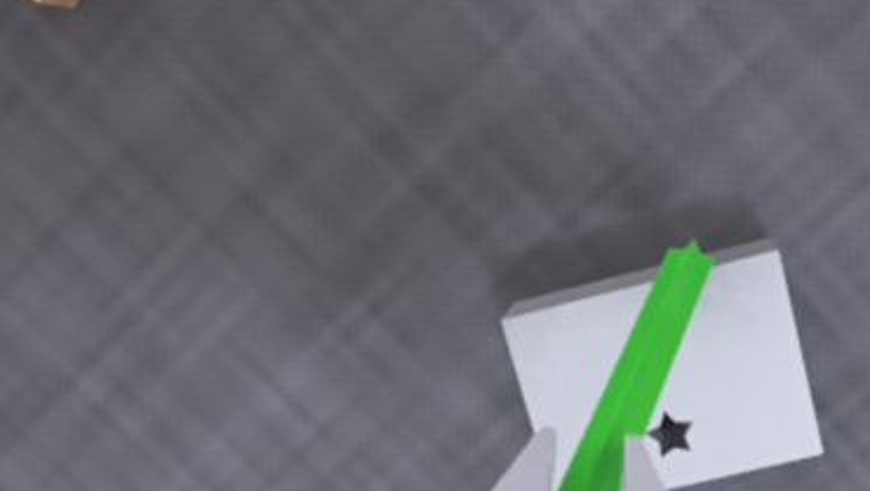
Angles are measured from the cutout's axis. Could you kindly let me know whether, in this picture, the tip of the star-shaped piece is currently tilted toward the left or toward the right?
The tip is tilted toward the right.

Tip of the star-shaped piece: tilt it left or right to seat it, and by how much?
Left by 13.0°

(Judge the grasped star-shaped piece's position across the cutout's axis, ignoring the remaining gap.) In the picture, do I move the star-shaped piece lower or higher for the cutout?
Move it lower in the picture.

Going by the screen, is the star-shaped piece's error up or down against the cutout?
The error is up on the screen.

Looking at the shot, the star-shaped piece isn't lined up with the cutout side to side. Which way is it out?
Right

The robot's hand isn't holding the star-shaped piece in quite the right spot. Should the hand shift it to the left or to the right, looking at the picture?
It should shift it to the left.

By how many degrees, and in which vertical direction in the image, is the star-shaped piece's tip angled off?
22.2° up

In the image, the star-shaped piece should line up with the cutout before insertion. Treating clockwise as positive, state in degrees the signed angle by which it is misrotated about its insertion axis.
+23.6°

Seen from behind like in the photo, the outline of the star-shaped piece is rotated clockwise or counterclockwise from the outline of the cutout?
clockwise
